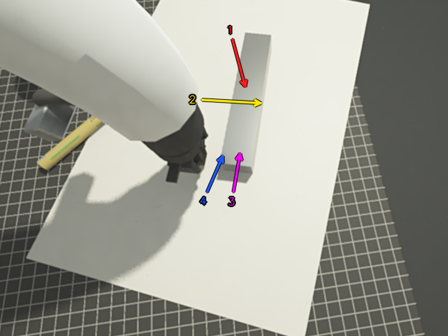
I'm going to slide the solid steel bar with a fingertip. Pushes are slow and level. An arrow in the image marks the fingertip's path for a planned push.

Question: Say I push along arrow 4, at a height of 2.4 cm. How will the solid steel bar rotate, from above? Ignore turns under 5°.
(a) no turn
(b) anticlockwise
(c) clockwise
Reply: a

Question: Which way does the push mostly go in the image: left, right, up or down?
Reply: up
